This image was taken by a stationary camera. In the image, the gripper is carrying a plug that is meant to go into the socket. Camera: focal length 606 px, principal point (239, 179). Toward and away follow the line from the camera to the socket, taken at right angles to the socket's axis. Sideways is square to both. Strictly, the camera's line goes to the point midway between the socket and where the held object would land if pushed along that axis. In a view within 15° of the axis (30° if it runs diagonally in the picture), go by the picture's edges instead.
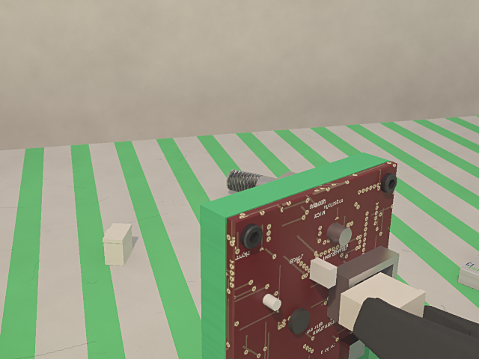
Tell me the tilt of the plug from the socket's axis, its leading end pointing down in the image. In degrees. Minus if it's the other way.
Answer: 0
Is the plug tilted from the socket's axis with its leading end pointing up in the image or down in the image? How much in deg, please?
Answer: 0°
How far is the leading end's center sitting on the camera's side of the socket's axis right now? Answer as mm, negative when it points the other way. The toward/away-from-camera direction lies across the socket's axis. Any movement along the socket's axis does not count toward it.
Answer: 6
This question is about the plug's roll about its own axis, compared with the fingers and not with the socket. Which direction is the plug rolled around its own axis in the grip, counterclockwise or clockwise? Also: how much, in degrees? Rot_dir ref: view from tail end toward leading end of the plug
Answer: 26° counterclockwise
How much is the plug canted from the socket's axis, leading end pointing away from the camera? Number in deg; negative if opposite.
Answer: 0
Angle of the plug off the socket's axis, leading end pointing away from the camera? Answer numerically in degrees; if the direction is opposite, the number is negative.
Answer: 0
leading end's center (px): (359, 296)
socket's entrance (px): (372, 289)
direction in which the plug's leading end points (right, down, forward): [-0.65, -0.28, 0.70]
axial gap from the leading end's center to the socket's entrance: 0 mm
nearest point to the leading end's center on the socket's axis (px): (374, 289)
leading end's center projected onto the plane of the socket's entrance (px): (358, 296)
